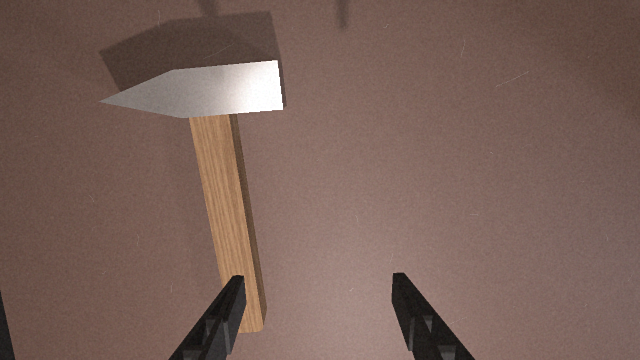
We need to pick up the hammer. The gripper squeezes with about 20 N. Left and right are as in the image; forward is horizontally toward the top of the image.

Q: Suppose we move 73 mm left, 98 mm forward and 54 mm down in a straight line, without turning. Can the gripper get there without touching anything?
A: Yes.
